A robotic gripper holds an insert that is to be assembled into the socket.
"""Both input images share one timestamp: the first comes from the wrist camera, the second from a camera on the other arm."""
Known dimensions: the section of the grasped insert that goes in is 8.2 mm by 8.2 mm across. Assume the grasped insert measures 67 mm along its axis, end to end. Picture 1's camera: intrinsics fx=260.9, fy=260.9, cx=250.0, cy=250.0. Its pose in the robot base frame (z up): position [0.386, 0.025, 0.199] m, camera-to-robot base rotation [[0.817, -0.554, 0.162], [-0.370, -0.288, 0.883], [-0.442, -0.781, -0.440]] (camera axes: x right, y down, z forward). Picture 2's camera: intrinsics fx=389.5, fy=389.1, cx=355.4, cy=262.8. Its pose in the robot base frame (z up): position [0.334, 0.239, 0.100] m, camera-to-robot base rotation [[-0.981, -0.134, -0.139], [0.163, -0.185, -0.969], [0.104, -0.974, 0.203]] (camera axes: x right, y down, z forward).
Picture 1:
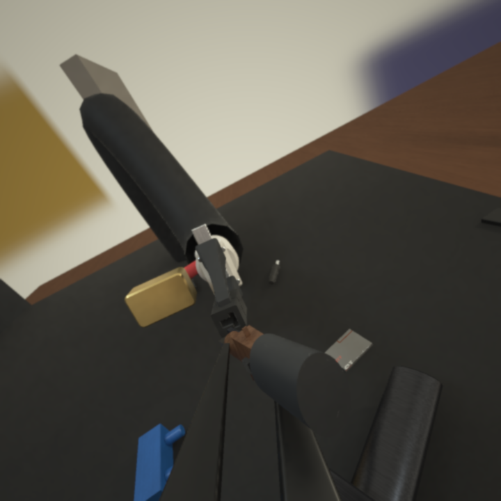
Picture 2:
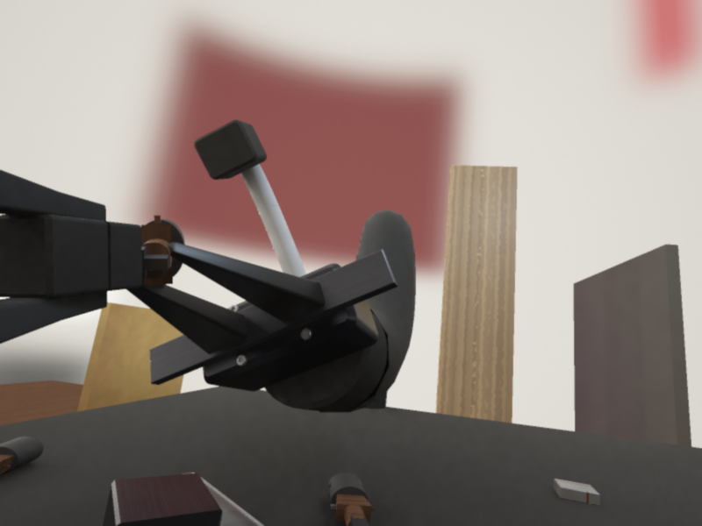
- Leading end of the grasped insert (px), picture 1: (227, 339)
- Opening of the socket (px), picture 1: (229, 321)
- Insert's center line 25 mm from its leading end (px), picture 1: (250, 352)
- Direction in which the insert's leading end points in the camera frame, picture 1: [-0.45, 0.09, 0.89]
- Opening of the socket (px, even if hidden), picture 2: (113, 256)
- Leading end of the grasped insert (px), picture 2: (151, 264)
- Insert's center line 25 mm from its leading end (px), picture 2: (157, 255)
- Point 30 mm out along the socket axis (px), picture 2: (184, 256)
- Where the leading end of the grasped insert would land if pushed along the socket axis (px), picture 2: (117, 265)
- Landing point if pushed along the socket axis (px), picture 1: (228, 326)
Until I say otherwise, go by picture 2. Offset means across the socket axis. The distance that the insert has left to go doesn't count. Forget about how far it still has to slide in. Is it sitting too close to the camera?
Yes
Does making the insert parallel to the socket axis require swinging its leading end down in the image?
No
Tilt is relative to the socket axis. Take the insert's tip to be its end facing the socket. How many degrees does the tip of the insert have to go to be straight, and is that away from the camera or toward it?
31°, away from the camera
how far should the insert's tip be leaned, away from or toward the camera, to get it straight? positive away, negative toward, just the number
+31°
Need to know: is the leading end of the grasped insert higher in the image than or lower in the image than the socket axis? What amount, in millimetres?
2.2 mm lower
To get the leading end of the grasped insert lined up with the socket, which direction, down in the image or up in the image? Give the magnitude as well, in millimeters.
2.2 mm up
